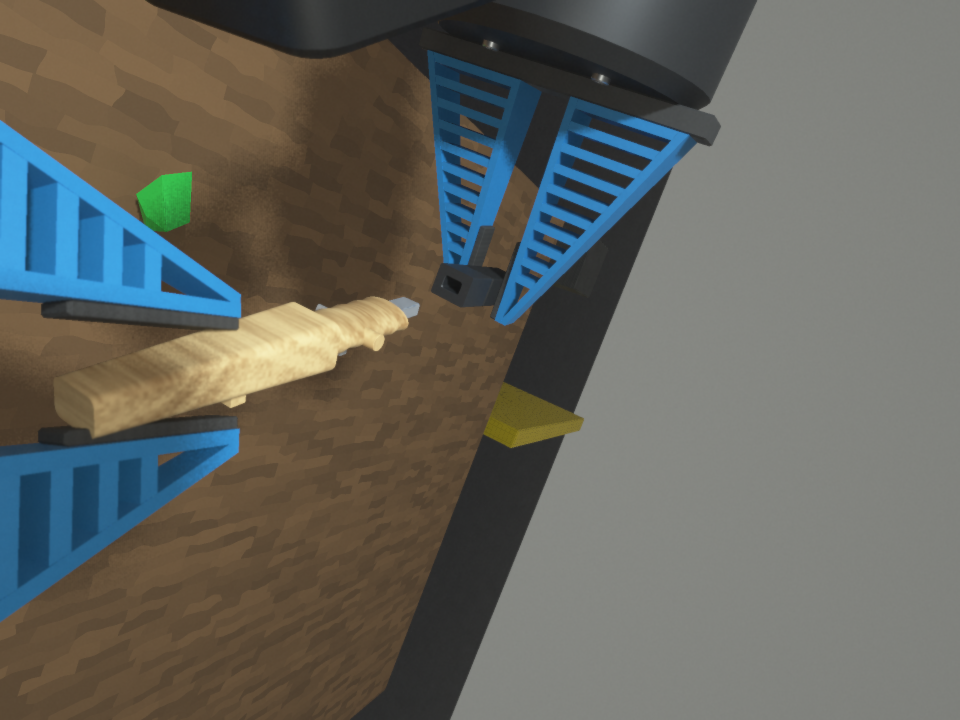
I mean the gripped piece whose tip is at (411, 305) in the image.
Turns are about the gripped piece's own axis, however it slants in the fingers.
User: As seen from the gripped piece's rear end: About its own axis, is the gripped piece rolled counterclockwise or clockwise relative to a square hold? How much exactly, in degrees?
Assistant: Clockwise, 25°
